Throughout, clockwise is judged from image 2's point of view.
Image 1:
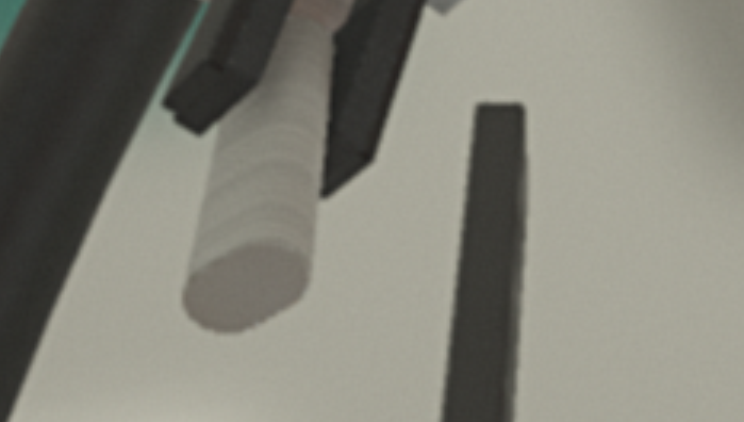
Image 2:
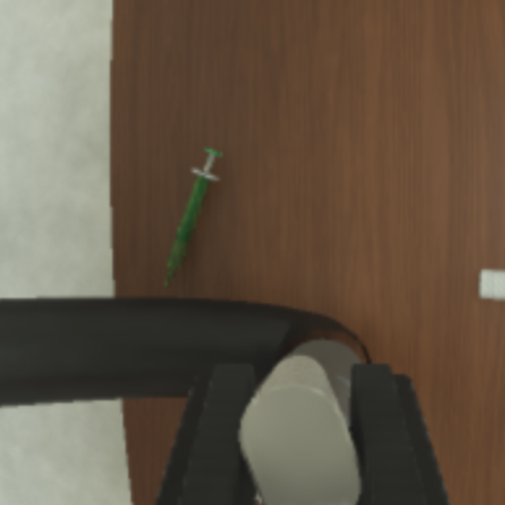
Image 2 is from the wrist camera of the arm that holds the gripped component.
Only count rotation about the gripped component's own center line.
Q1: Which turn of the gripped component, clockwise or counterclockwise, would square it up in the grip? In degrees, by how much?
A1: clockwise, 20°
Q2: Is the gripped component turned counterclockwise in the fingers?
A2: yes
